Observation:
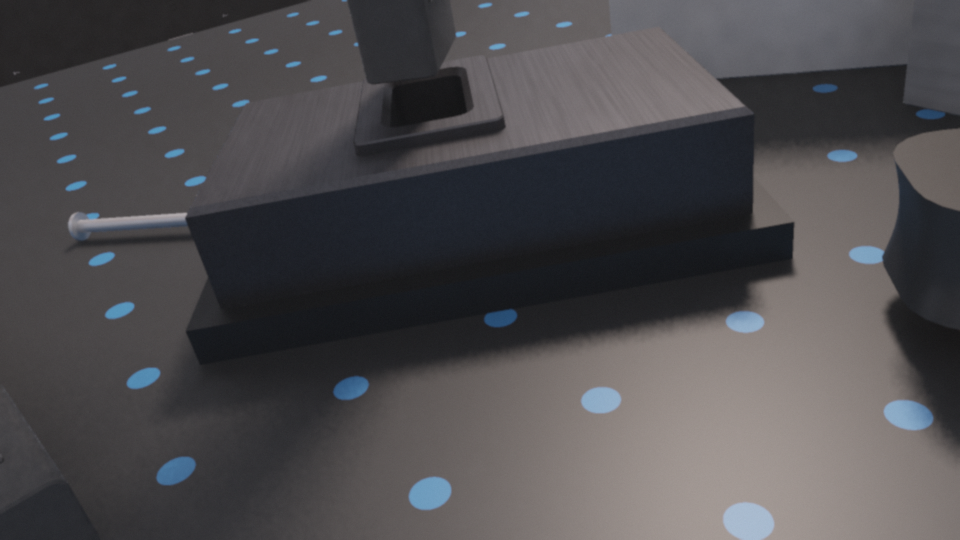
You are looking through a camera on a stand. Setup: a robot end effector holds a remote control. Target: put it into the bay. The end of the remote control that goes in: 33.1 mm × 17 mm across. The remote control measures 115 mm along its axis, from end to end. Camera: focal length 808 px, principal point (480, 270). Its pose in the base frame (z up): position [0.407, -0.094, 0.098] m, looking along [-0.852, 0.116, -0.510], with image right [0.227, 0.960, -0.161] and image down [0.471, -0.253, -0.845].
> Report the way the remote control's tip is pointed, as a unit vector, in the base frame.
[0.00, 0.00, -1.00]
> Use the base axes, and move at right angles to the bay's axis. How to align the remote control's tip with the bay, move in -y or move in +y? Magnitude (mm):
+y, 0.4 mm
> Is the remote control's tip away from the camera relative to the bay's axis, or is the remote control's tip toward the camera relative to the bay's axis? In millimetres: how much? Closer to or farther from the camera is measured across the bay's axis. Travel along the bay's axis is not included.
Away, 6.3 mm
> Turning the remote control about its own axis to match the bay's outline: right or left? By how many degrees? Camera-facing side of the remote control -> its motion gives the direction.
Right, 11 degrees
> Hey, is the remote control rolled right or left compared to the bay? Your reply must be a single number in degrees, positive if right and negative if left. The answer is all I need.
-11
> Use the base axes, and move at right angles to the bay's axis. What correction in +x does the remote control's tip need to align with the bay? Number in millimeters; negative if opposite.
6.3
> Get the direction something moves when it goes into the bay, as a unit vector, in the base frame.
[0.00, 0.00, -1.00]
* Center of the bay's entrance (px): (426, 94)
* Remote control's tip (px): (414, 59)
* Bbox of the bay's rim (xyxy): [387, 67, 467, 126]
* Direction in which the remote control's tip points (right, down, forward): [0.16, 0.84, 0.51]
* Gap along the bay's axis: 7.2 mm
